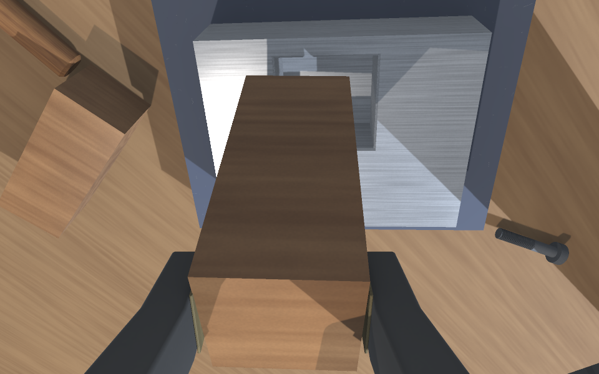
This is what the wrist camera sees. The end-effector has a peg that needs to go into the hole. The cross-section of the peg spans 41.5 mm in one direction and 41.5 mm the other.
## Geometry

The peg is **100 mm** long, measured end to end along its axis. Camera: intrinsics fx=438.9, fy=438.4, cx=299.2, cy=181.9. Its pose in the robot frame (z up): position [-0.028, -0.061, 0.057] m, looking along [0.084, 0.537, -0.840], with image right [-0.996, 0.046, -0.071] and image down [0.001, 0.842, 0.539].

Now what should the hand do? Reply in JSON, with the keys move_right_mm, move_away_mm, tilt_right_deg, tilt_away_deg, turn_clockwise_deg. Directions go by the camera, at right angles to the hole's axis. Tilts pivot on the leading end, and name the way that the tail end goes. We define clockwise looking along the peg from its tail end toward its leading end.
{"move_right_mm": 11.8, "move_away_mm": 0.0, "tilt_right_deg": -2, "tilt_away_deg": -7, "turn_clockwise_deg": -2}

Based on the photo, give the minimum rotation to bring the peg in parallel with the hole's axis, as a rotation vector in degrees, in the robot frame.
[8, 1, 0]

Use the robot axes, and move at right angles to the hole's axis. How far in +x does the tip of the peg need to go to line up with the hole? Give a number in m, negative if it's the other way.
-0.0117

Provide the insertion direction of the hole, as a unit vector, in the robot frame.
[0.00, 0.00, -1.00]

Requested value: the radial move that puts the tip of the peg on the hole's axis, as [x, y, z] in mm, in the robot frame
[-11.7, 1.6, 0.0]

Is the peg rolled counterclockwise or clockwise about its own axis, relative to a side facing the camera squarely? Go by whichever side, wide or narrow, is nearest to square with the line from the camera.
Counterclockwise

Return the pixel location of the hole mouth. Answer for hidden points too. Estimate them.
(326, 106)

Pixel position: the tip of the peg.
(298, 119)

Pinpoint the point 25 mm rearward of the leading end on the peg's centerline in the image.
(295, 154)

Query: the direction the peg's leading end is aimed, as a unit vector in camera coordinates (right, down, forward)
[0.04, -0.65, 0.76]

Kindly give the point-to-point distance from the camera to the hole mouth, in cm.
20.8 cm

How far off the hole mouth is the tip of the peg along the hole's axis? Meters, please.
0.0185 m

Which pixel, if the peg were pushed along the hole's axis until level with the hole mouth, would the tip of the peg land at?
(301, 103)

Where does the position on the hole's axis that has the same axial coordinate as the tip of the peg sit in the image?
(325, 122)

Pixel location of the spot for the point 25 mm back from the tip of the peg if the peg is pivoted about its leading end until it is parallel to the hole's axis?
(293, 147)

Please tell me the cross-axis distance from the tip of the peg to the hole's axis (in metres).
0.0118 m
